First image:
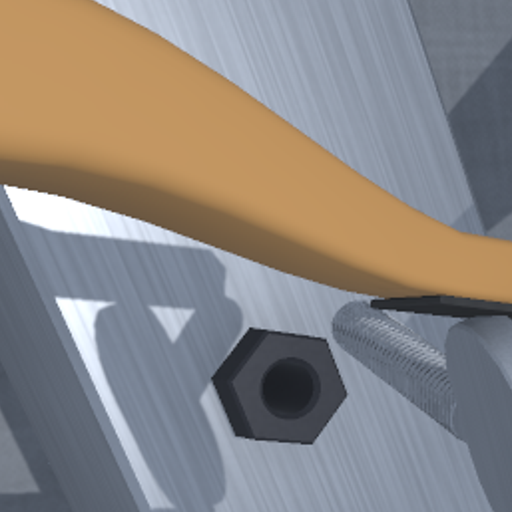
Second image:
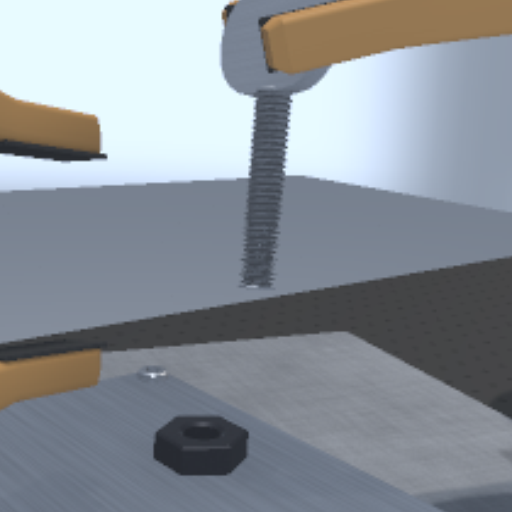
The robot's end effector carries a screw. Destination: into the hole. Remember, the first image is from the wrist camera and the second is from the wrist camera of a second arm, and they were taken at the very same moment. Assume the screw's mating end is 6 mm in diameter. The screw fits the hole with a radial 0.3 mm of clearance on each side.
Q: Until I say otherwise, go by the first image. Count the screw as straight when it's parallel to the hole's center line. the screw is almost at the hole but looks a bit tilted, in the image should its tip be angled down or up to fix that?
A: its tip should be angled down.
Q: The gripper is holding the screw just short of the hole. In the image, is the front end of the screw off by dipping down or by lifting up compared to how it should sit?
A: up
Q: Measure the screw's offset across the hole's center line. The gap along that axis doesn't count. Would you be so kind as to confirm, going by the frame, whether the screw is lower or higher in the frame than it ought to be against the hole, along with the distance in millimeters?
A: Higher, 8.5 mm
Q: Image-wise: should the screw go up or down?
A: Down
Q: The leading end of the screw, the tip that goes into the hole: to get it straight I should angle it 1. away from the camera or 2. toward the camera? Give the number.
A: 2
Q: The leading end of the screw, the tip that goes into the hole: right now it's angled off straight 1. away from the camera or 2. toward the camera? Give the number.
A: 1
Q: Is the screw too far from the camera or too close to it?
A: Too close to the camera, by 6.6 mm.
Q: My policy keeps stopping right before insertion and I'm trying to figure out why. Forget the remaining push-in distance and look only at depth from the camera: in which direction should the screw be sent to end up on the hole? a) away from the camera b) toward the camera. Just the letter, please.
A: a
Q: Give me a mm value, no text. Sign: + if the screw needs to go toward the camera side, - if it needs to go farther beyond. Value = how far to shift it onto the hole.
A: -6.6
